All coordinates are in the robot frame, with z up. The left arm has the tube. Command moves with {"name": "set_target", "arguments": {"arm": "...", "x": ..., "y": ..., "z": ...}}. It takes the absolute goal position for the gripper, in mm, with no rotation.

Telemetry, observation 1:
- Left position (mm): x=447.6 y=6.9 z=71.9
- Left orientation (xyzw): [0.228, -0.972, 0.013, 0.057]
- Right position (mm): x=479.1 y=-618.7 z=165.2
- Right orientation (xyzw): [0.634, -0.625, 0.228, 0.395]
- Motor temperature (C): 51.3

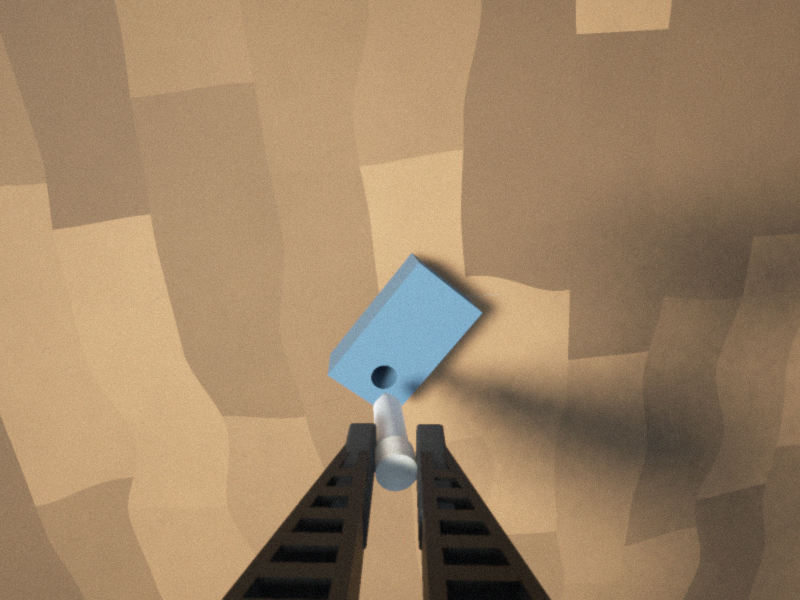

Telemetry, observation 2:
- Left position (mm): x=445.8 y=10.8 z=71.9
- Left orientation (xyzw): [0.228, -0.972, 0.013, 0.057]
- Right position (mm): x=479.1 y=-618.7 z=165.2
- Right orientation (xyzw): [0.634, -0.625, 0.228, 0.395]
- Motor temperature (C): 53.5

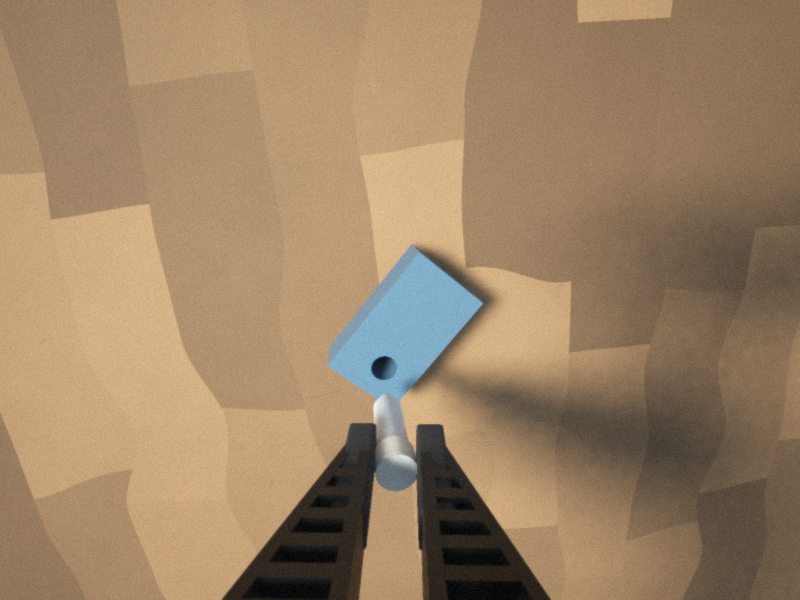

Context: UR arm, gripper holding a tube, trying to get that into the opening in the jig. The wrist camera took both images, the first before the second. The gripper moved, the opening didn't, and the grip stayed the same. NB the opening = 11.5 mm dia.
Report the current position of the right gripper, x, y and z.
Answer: x=479.1 y=-618.7 z=165.2
